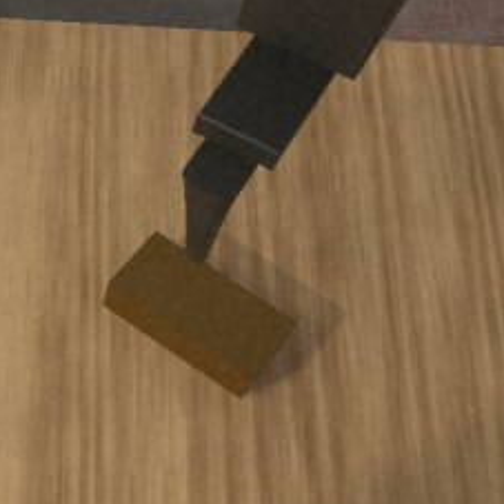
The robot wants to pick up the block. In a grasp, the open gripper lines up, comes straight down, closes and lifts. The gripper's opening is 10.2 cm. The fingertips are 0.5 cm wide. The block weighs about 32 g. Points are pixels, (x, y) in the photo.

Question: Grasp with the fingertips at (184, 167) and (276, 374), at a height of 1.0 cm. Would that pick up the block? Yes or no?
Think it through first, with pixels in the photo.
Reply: Way in: clear.
The fingers overlap it by 0.7 cm from their tips.
They meet a corner or a slope.
That's too steep for friction to hold.
Answer: No
